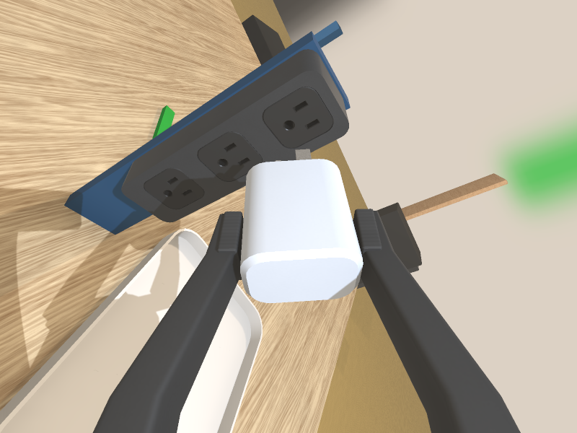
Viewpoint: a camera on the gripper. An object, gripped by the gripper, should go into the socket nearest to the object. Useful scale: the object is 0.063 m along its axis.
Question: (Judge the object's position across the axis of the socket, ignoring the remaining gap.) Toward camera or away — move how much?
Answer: 4 mm away from the camera.

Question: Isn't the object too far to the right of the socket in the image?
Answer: No

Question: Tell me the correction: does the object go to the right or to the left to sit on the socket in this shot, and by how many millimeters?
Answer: To the right, 4 millimeters

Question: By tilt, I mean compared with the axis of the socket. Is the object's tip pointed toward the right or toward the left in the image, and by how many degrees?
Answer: Toward the left, 2°

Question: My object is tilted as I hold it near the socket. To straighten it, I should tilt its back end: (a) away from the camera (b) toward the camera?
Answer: a

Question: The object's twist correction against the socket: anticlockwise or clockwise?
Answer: The twist correction is anticlockwise.

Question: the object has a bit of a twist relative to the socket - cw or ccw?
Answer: cw

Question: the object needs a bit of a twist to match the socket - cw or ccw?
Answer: ccw
